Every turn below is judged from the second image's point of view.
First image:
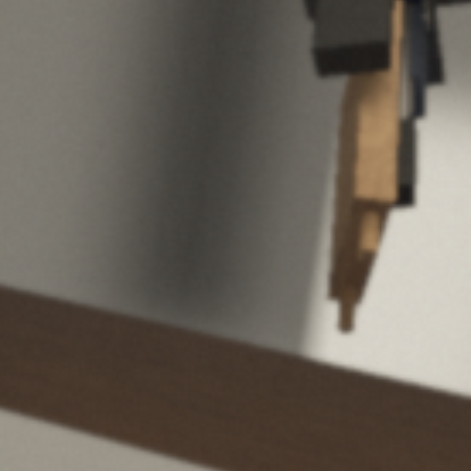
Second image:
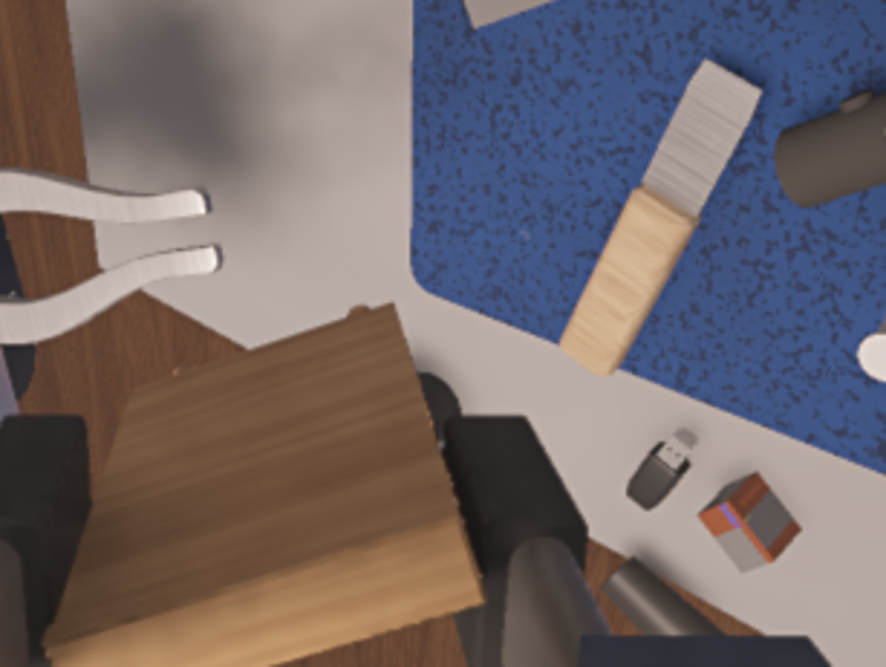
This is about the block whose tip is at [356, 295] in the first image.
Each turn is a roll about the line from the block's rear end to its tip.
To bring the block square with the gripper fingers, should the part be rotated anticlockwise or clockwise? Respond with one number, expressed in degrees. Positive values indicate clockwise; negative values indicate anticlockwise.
+20
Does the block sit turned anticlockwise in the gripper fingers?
yes
